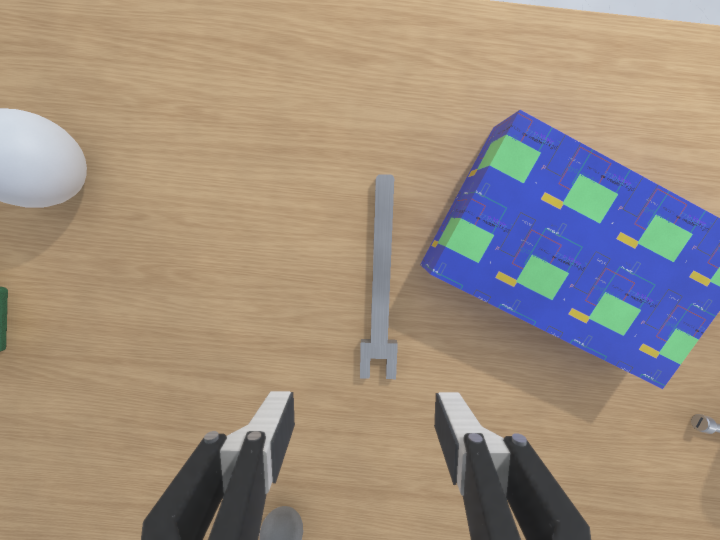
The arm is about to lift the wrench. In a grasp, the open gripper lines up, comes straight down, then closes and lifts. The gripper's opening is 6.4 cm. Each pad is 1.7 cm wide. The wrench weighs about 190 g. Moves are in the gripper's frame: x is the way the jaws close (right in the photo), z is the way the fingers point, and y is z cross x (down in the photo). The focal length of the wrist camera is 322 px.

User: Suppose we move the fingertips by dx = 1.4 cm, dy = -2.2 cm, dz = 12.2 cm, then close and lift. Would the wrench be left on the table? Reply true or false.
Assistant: true
